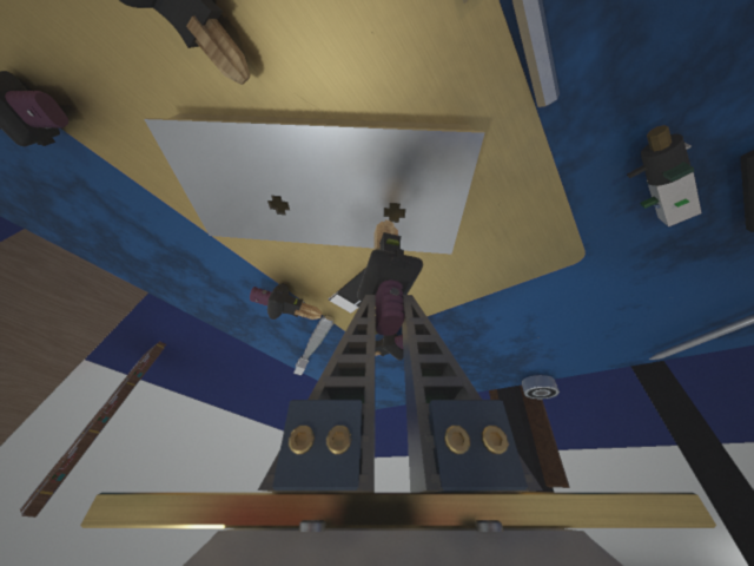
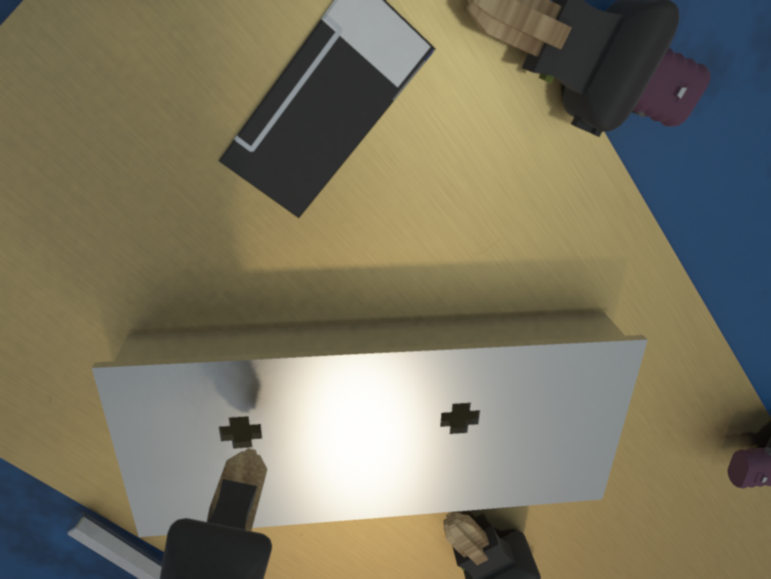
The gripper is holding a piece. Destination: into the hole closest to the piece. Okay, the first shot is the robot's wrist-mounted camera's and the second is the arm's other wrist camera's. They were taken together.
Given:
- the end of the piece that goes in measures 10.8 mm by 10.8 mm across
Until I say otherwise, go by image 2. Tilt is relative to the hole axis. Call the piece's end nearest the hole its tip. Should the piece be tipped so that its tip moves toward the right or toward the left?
Its tip should move toward the left.
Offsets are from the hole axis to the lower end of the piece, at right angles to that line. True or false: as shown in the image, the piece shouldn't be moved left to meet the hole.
False
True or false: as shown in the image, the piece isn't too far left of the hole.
True
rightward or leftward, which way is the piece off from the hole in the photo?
rightward
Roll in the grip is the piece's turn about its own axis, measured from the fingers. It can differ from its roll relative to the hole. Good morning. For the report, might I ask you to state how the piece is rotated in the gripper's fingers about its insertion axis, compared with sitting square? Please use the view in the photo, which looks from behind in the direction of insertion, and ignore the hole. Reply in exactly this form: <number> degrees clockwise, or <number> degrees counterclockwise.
15.1 degrees clockwise
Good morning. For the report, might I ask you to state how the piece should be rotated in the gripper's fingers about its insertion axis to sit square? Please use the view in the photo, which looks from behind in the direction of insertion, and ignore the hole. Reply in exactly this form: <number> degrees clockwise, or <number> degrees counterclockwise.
15.1 degrees counterclockwise
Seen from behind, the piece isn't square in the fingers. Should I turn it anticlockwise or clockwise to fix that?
anticlockwise
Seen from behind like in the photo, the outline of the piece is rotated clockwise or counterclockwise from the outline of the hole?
clockwise
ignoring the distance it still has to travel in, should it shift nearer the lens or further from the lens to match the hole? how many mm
further from the lens, 1 mm
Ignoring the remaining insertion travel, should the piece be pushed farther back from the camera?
Yes.
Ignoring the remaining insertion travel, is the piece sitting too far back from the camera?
No.
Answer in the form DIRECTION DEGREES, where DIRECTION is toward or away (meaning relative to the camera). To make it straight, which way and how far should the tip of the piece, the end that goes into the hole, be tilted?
toward 2.0
